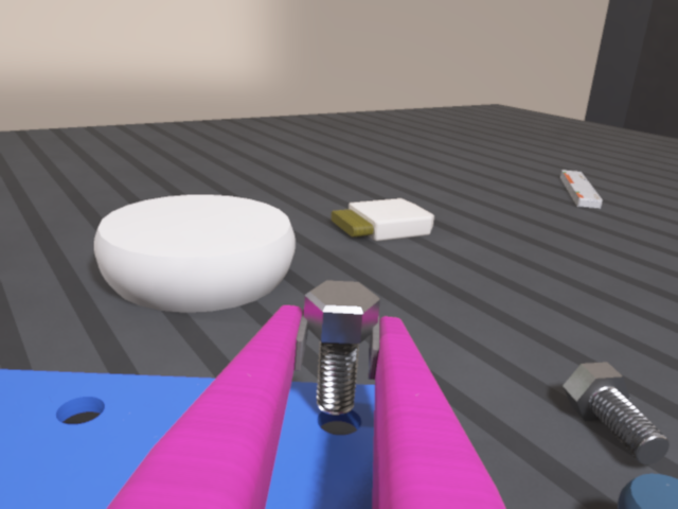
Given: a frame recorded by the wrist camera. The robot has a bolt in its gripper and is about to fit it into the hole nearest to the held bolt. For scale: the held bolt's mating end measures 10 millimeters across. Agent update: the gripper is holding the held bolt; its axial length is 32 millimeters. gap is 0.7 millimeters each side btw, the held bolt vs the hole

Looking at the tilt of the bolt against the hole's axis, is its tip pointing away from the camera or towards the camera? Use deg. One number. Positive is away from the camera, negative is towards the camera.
0.0
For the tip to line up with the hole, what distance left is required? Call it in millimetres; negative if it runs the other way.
-1
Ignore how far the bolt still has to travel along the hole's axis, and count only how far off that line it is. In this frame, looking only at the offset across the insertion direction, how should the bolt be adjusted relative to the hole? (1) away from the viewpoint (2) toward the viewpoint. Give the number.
2
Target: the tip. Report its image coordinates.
(335, 403)
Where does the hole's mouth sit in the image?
(339, 420)
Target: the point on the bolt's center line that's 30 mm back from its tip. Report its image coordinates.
(342, 299)
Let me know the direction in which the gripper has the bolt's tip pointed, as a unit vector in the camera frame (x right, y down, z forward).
[-0.06, 0.92, 0.38]
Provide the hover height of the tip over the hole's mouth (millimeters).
3 mm
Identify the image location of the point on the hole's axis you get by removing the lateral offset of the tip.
(339, 412)
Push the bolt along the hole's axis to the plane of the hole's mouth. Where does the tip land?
(334, 412)
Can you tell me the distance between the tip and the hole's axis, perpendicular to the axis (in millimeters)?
4 mm
